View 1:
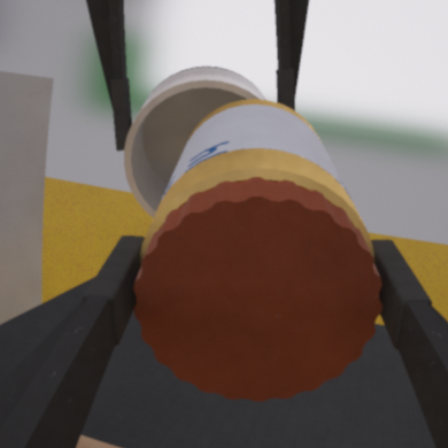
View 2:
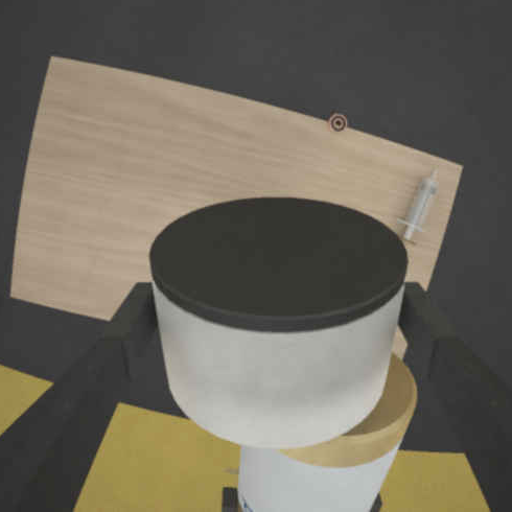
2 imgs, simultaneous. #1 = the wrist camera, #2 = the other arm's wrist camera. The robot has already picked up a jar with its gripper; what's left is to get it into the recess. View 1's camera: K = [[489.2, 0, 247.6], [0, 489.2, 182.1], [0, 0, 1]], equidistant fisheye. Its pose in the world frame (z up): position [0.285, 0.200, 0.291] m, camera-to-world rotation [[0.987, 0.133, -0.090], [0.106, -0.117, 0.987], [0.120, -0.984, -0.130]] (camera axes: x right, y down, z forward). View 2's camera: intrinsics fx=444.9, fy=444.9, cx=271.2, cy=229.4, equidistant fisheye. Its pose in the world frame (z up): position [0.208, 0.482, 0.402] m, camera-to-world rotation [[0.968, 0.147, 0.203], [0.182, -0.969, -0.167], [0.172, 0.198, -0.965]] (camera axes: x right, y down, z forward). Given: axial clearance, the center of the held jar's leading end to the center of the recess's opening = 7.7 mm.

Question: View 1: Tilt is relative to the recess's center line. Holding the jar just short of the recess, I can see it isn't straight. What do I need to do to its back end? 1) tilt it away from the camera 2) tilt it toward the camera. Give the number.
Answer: 1
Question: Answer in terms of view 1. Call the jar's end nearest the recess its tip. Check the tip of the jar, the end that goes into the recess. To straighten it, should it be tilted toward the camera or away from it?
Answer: Toward the camera
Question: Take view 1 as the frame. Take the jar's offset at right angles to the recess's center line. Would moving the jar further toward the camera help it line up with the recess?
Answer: Yes
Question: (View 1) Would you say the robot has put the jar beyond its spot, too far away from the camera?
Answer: Yes
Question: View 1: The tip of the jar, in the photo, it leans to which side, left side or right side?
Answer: right
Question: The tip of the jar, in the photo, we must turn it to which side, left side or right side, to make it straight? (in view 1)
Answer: left
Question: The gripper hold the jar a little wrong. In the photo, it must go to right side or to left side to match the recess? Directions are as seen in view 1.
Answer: Left side
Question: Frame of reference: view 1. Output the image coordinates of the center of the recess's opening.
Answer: (206, 162)
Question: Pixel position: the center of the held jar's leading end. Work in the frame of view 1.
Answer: (254, 169)
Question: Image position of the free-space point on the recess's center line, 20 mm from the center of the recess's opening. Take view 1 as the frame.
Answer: (206, 178)
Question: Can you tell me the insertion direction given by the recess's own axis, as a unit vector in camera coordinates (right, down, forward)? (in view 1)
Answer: [-0.08, -0.36, 0.93]
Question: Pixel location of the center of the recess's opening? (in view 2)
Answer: (276, 362)
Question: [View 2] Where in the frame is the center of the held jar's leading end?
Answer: (334, 374)
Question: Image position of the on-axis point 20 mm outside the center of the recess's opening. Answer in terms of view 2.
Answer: (276, 402)
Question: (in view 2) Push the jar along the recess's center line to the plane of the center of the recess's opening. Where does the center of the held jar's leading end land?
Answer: (336, 358)
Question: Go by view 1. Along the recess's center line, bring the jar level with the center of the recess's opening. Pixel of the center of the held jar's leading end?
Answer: (252, 163)
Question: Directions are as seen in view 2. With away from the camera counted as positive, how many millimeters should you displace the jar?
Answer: -3.9 mm
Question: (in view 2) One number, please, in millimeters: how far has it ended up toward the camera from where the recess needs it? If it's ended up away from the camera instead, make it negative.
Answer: -3.9 mm
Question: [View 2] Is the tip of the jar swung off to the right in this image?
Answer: Yes.
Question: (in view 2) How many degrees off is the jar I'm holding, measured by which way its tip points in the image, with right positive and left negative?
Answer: 5°
